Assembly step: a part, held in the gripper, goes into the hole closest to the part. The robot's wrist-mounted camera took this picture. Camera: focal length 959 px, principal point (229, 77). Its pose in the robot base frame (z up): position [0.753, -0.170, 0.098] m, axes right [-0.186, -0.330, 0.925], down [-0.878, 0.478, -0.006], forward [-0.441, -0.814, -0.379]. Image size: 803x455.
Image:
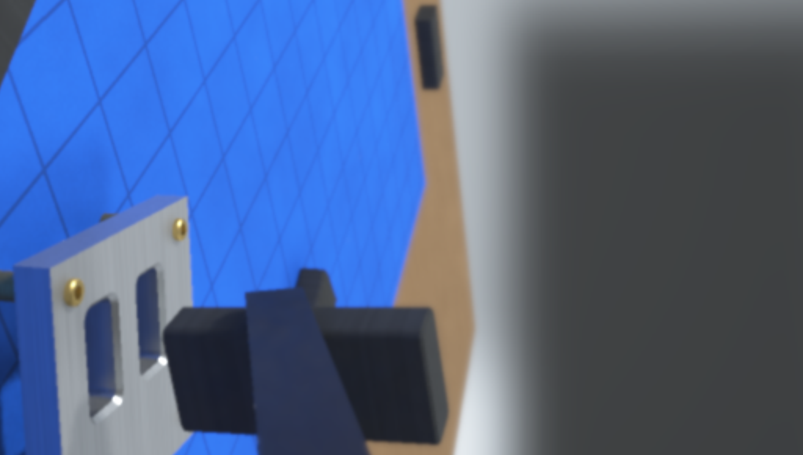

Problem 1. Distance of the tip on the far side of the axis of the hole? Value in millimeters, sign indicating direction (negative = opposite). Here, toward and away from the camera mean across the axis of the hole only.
-0.9

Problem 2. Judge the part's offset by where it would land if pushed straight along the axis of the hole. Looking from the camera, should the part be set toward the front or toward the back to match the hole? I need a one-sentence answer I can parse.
It should be set toward the back.

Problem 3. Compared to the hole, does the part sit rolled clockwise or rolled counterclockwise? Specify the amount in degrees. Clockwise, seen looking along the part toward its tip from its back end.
Counterclockwise, 8 deg

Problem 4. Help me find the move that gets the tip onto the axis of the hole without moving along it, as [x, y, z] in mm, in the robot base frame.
[-0.5, -0.9, 0.0]

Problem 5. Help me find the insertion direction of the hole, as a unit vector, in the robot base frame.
[0.00, 0.00, -1.00]

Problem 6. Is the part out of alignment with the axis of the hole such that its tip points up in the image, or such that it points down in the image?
Down

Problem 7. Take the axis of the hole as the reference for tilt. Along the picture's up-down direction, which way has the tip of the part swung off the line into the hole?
Downward

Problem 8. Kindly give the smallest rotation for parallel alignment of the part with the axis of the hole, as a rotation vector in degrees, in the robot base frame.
[-2, -5, 0]

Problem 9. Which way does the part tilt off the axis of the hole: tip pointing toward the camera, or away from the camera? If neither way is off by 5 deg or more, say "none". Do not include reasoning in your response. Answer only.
none

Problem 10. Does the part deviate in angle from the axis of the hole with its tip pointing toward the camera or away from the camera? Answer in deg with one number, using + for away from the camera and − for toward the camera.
3
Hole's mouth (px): (104, 357)
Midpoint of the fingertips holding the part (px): (277, 356)
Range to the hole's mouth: 17.2 cm
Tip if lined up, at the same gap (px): (185, 366)
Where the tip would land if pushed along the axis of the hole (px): (101, 358)
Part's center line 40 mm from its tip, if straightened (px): (427, 398)
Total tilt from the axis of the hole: 5 deg
